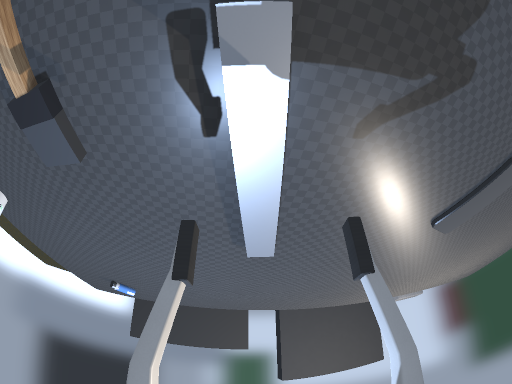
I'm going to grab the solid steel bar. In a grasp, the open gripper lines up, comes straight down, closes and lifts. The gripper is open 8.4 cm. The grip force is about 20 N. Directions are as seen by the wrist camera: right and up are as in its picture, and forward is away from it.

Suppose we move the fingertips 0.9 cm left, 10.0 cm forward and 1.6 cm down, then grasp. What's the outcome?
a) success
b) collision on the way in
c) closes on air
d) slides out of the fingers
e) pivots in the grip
e

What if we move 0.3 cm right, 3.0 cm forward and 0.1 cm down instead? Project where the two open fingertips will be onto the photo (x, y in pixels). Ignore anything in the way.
[213, 220] and [333, 217]

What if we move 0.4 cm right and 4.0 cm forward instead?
[216, 217] and [329, 215]

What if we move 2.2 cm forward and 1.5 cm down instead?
[206, 242] and [331, 239]

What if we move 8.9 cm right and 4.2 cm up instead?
[352, 151] and [446, 158]

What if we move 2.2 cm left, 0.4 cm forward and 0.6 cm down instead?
[164, 232] and [305, 231]

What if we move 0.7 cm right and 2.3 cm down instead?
[211, 264] and [353, 258]

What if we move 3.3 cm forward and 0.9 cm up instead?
[209, 205] and [327, 203]

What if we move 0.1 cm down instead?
[197, 226] and [344, 223]
